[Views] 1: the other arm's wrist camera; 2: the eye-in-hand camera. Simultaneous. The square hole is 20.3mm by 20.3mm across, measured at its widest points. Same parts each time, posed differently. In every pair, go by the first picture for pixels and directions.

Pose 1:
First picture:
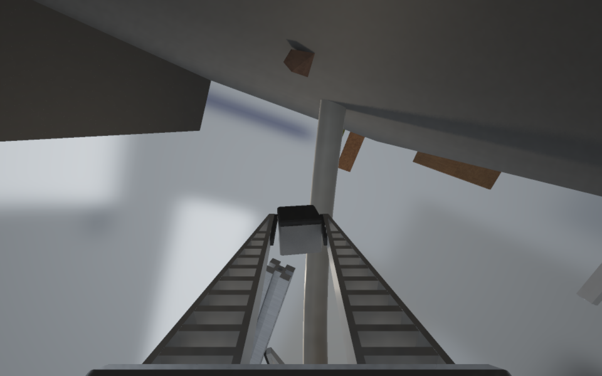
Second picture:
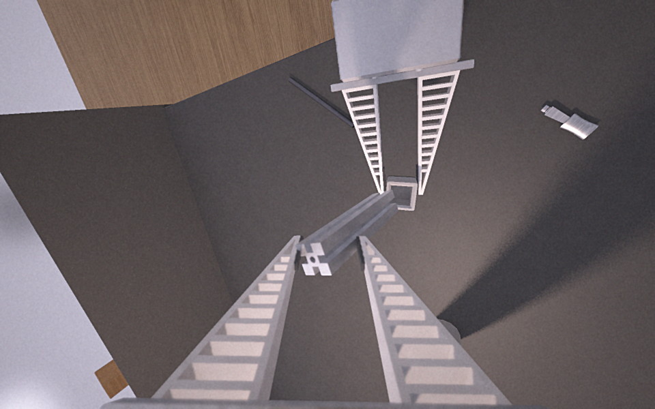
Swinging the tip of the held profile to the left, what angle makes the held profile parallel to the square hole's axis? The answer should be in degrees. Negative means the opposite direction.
19

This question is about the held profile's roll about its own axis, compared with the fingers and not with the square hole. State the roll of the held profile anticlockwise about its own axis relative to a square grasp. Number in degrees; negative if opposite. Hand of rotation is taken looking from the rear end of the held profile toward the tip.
22

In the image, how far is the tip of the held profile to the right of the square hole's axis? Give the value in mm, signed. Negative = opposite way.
-14.2

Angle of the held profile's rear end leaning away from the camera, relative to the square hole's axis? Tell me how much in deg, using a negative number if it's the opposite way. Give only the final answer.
-2

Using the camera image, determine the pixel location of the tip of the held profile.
(280, 268)

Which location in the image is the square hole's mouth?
(298, 243)

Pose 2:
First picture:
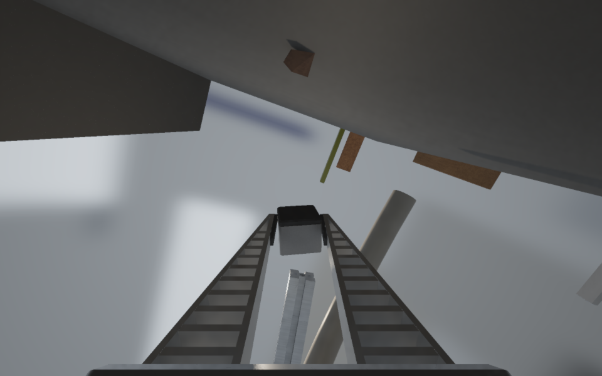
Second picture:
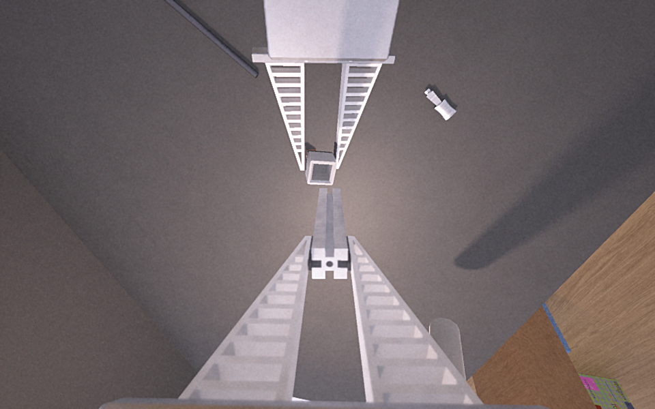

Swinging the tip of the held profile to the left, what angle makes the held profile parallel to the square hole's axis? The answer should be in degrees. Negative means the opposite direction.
11

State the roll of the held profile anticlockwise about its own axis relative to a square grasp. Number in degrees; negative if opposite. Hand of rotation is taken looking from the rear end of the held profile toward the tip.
0

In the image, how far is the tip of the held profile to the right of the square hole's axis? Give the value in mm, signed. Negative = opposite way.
2.5

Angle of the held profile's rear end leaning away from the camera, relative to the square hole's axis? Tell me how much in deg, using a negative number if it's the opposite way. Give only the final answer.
-18

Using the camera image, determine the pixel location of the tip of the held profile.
(302, 274)

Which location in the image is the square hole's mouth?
(298, 243)
